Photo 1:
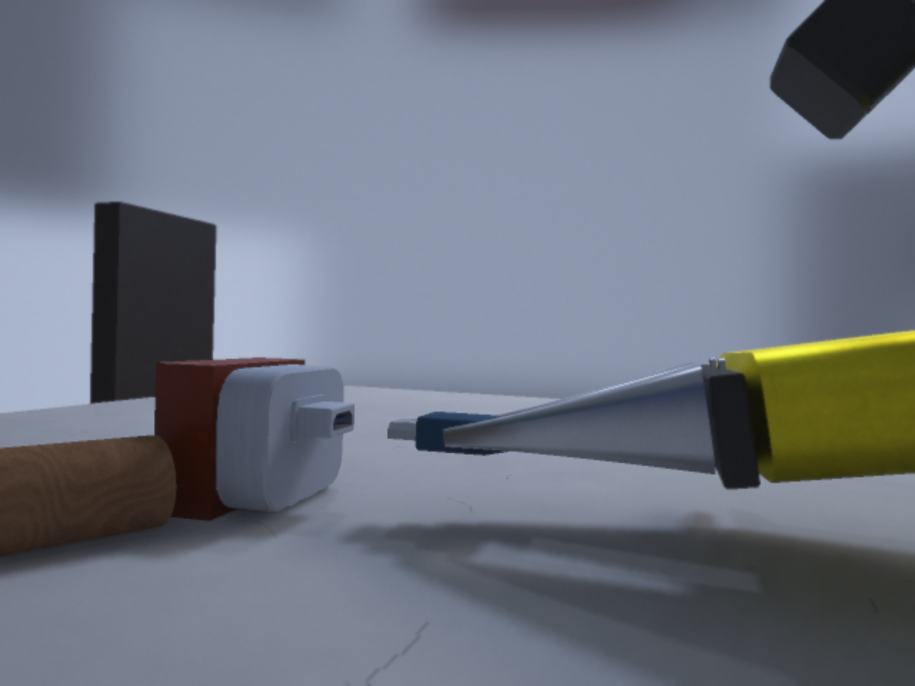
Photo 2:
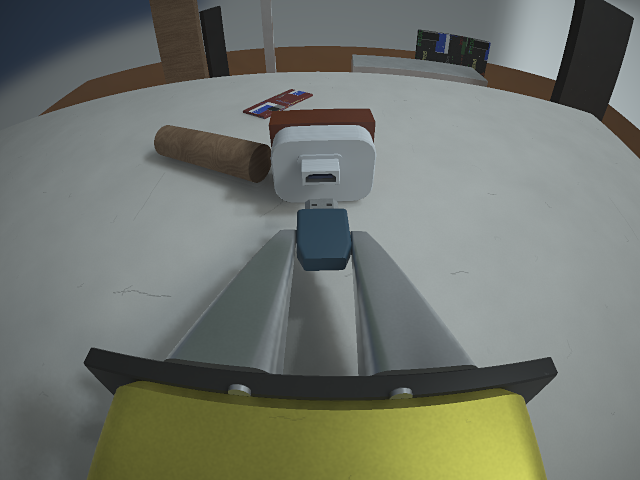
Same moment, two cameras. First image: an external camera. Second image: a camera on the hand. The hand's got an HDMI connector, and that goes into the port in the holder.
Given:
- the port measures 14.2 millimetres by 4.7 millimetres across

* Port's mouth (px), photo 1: (343, 420)
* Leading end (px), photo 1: (395, 427)
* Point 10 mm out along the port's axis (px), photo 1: (375, 422)
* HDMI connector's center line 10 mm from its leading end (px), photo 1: (428, 430)
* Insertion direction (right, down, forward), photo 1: [-0.97, -0.04, 0.24]
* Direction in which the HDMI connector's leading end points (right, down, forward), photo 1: [-0.97, -0.04, 0.24]
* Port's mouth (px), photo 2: (320, 178)
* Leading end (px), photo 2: (321, 202)
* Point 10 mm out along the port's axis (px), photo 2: (321, 191)
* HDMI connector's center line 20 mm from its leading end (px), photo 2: (323, 236)
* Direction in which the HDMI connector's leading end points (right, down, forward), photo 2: [-0.04, -0.73, 0.68]
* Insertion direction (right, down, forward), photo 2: [-0.04, -0.73, 0.68]
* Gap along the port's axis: 16.2 mm
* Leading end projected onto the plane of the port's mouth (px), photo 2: (320, 180)
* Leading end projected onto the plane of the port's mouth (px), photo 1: (342, 424)

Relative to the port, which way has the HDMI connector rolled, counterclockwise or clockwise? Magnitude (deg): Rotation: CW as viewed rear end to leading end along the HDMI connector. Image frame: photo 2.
1 degree clockwise

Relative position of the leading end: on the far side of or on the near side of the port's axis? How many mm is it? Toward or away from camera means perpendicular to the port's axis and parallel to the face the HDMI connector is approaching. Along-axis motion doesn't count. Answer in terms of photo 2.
1.2 mm to the far side

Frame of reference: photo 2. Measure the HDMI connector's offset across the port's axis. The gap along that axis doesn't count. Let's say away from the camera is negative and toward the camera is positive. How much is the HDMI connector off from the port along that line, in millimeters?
-1.2 mm
